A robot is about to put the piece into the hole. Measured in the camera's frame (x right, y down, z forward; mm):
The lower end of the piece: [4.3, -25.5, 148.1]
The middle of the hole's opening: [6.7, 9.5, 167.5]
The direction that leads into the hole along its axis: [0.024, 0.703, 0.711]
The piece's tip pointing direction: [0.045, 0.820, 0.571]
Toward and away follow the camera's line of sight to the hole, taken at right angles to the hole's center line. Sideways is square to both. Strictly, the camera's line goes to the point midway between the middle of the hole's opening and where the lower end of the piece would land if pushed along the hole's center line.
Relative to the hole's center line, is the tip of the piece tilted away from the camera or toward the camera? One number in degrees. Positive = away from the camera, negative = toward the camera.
-10
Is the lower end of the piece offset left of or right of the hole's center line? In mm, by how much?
Left, 1.7 mm
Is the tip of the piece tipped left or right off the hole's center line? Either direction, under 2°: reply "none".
none
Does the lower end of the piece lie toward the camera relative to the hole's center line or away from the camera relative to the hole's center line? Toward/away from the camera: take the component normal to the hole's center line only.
Away
